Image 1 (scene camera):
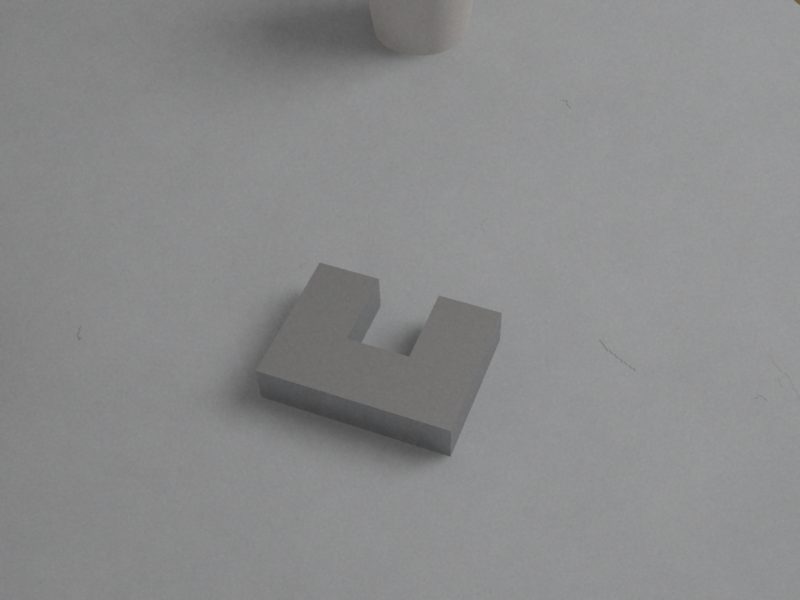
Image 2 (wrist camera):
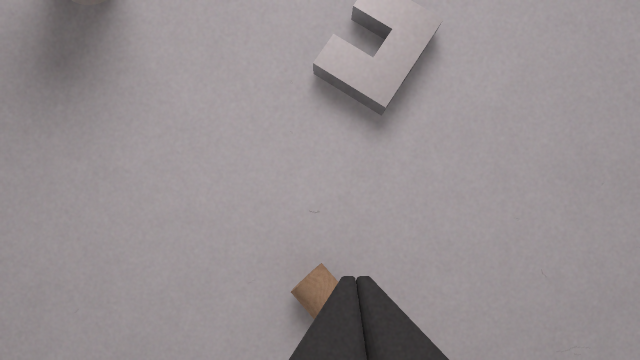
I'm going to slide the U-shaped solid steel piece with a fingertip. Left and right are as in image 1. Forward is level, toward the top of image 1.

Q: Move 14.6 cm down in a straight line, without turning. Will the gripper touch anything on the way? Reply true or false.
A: false
